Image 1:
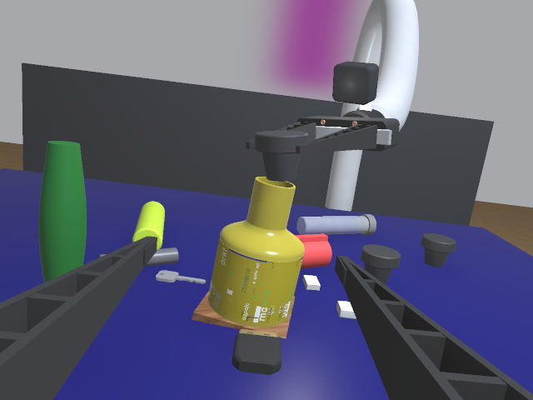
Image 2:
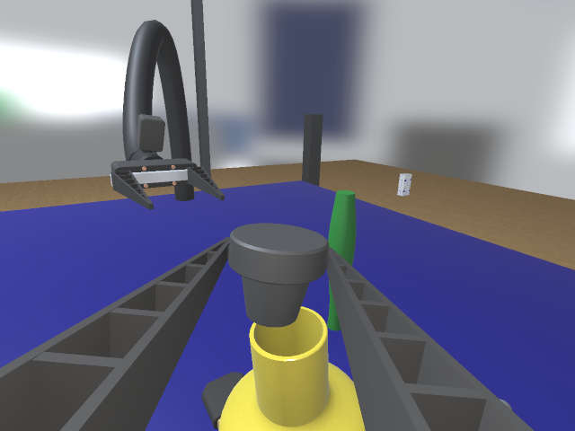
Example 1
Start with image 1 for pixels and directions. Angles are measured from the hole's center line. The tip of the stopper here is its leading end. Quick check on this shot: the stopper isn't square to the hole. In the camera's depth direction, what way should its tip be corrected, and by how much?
Toward the camera, 2°
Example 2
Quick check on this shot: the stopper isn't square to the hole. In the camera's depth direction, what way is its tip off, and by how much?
Away from the camera, 2°
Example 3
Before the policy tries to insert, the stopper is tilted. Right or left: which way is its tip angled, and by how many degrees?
Right, 12 degrees
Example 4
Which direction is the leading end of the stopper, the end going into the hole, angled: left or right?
right
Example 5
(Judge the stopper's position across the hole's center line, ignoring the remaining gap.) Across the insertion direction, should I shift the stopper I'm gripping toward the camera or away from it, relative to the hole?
I should shift it away from the camera.
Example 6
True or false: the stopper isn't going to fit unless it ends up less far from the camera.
False
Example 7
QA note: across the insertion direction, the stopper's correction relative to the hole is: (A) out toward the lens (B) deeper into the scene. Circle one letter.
B
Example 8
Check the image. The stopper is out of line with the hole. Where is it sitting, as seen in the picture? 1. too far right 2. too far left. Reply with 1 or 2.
1
